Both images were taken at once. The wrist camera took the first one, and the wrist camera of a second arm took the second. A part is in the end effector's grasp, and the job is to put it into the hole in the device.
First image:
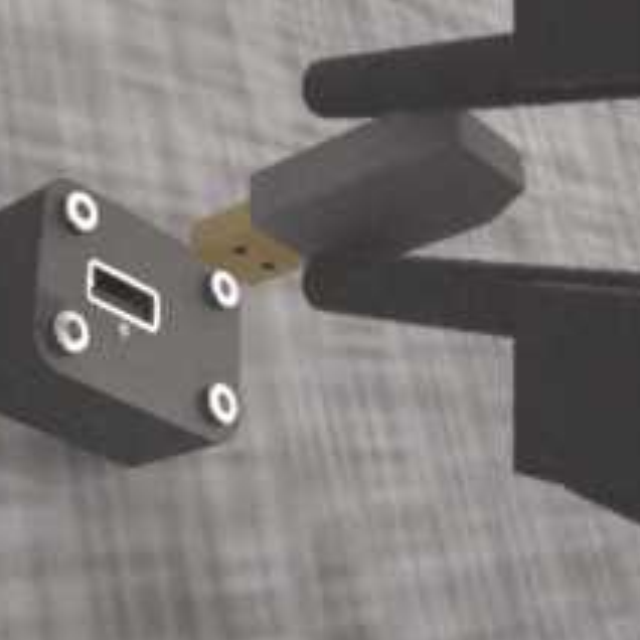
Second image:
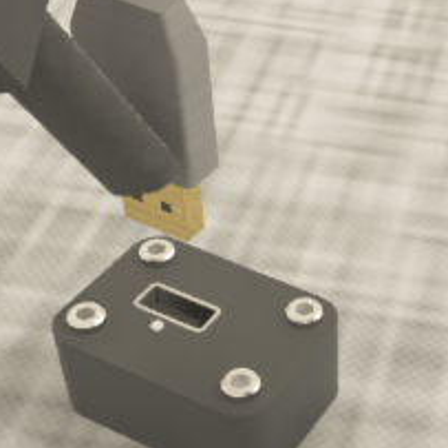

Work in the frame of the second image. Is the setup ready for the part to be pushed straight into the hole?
Yes. It's lined up and straight, so push it straight in.
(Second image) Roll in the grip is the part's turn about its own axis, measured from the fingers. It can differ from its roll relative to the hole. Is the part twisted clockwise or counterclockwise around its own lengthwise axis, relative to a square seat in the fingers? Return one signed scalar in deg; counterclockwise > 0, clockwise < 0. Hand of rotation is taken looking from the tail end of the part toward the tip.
-26
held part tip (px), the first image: [220, 256]
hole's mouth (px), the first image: [123, 296]
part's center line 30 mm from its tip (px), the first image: [418, 177]
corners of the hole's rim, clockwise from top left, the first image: [92, 263], [155, 296], [153, 327], [90, 296]
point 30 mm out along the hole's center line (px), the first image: [294, 228]
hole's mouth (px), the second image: [177, 307]
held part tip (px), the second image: [165, 222]
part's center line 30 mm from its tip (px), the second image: [141, 53]
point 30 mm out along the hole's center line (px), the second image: [156, 160]
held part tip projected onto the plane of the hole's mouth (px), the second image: [177, 306]
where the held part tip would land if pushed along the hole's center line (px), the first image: [123, 295]
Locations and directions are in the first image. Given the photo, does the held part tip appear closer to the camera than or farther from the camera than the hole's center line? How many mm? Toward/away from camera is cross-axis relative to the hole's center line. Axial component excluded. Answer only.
0.0 mm
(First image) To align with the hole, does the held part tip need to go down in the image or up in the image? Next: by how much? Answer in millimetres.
down, 0.1 mm
